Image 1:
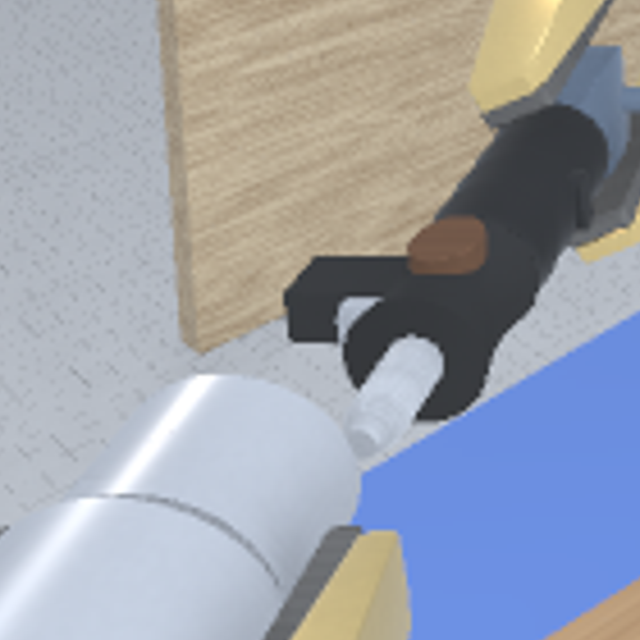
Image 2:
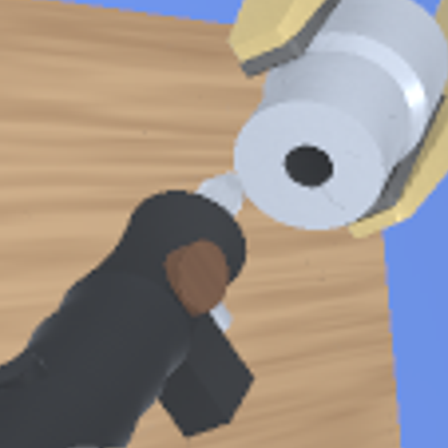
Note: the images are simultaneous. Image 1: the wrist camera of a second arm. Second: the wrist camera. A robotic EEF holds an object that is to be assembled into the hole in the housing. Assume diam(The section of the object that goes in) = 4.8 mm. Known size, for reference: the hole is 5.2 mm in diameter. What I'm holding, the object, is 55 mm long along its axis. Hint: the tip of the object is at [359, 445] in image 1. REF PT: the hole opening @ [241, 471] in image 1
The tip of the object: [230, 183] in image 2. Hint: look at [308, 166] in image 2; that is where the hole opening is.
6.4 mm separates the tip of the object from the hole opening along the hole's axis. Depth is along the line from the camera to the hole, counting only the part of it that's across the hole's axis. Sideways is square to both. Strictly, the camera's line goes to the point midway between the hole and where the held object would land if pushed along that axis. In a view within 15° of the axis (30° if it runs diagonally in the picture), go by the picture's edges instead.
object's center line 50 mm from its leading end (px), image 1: [590, 99]
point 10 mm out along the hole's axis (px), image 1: [314, 366]
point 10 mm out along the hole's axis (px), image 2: [272, 228]
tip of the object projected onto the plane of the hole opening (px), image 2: [256, 145]
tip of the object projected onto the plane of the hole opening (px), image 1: [315, 516]
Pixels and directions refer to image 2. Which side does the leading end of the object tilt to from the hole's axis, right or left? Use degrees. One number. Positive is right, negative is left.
2
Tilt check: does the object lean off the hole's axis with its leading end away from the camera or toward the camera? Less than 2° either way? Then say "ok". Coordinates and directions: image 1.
ok
